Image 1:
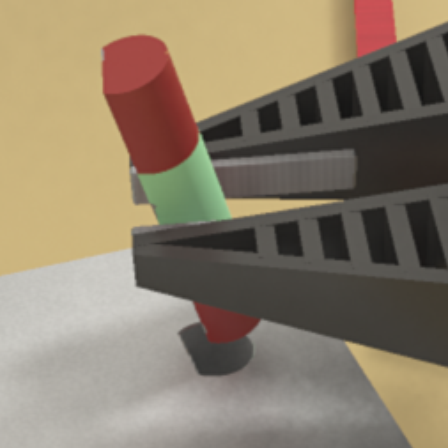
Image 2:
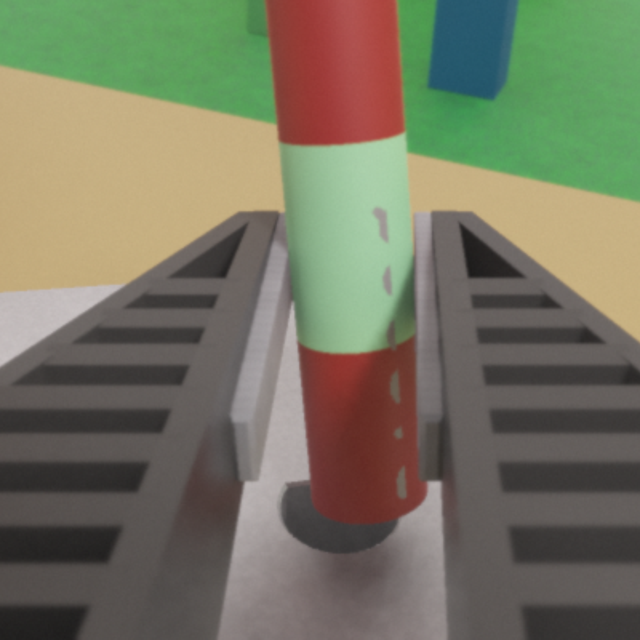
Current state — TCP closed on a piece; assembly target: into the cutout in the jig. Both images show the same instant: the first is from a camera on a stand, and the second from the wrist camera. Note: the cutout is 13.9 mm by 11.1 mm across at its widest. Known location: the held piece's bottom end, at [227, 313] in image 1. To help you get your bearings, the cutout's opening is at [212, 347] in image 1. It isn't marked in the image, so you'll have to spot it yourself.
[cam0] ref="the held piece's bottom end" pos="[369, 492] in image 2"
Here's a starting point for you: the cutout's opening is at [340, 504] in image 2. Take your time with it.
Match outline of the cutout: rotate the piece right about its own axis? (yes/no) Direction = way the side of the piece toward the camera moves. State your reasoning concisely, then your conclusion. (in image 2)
Across its tip, its midline runs from [312, 495] to [427, 489]
Matched to the cutout, that would run from [312, 503] to [425, 481]
So it's rolled about 15° left
=> Yes
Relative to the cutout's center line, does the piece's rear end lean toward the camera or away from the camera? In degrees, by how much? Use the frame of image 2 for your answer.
Away, 15°
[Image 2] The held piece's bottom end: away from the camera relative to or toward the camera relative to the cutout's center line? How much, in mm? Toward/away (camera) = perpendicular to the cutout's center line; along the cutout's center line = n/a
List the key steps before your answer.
Image 2: tip at [369, 492], cutout at [340, 504]
Image 1: tip at [227, 313], cutout at [212, 347]
Let g be the gap along the axis, d the offset away from image 2's camera, and s the offset to the right in image 2
s ≈ 3.2 mm
In image 2 it looks 1.5 mm out along the axis: 0.71 g + 0.71 d - 0.01 s = 1.5
In image 1 it looks 2.6 mm across the axis (right is positive): -1.0 d - 0.02 s = 2.6
Solving: g = 4.8 mm, d = -2.7 mm
=> Toward, 2.7 mm
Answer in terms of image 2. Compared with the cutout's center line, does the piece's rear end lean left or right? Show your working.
Tip at [369, 492]
50 mm back along its center line: [334, 39]
If it were straight, that would be at [410, 68]
The difference has a component of 81.6 px left
At about 10.68 px/mm, that's 81.6 / 10.68 = 7.6 mm
Its rear end leans asin(7.6 / 50) = 9° that way, so its tip points right
=> Left
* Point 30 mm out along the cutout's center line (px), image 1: [208, 203]
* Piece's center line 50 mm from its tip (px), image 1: [140, 98]
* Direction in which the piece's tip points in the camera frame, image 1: [0.32, 0.71, 0.63]
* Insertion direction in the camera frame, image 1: [0.07, 0.84, 0.54]
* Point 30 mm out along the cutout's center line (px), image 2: [357, 287]
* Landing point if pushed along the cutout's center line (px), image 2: [366, 524]
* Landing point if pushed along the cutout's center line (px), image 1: [227, 335]
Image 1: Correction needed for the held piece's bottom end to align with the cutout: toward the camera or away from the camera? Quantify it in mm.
Toward, 3.3 mm
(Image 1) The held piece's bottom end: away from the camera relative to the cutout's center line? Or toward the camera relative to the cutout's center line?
Away
